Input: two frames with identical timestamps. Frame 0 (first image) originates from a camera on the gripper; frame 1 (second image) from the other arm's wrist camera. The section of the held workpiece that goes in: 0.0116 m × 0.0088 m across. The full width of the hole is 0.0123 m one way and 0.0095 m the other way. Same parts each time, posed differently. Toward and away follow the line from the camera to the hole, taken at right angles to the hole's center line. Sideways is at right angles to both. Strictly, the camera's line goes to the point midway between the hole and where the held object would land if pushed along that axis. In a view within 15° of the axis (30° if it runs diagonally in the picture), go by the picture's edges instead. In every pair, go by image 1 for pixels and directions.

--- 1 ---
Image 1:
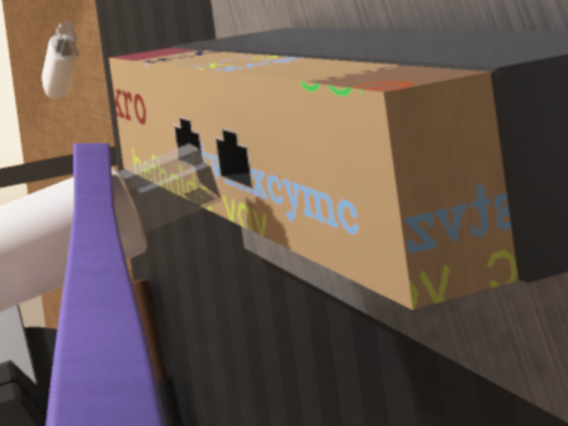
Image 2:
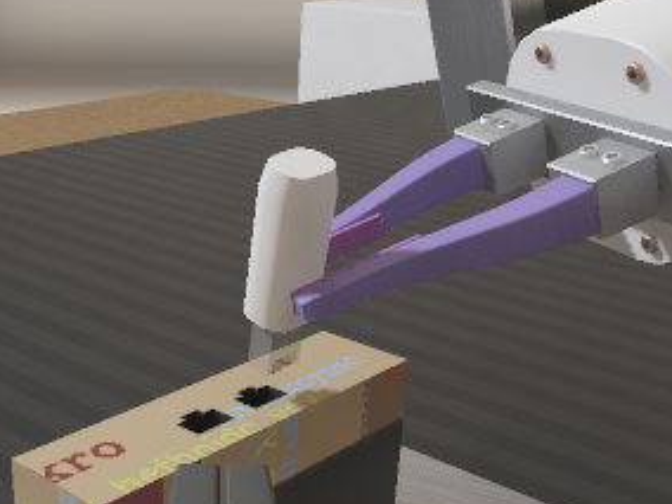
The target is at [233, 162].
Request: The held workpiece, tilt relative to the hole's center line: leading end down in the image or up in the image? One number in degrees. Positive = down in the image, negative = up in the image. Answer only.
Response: -10

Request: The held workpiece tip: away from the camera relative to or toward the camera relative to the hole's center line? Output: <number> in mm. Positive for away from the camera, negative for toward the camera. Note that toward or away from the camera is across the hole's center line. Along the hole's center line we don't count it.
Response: -4.0

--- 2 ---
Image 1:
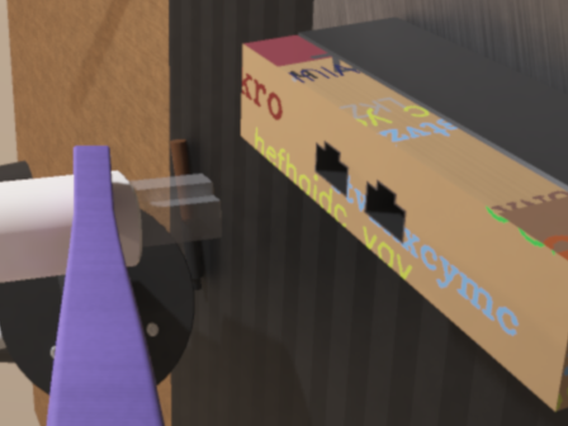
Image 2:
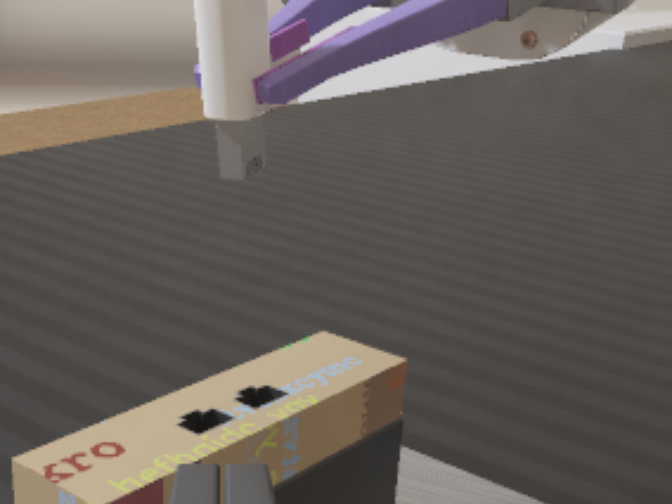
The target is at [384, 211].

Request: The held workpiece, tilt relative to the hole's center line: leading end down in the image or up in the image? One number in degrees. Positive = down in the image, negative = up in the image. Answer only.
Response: 6

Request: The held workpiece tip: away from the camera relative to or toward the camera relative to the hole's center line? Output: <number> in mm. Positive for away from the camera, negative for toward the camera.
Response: -24.2

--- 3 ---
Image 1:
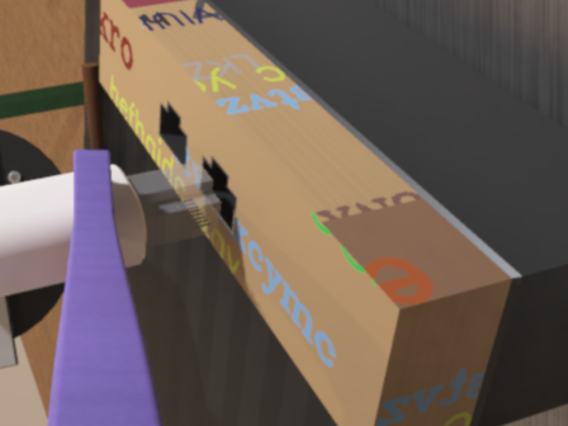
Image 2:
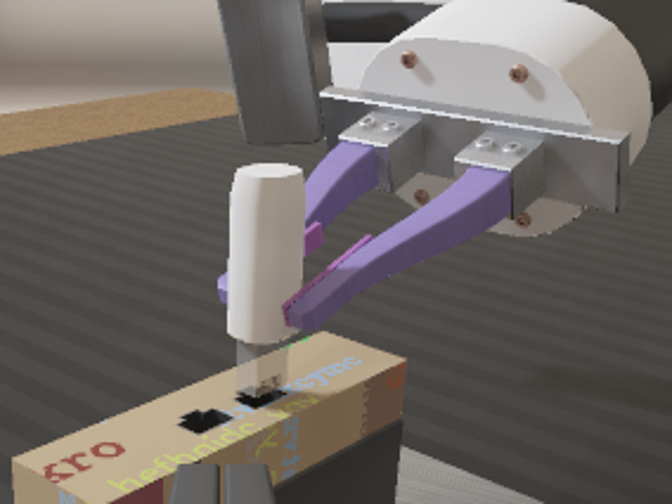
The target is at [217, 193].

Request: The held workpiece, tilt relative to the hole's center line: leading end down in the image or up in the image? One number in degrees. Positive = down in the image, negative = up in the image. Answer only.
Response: 0

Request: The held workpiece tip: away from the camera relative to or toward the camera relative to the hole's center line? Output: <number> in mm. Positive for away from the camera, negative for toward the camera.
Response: 0.0
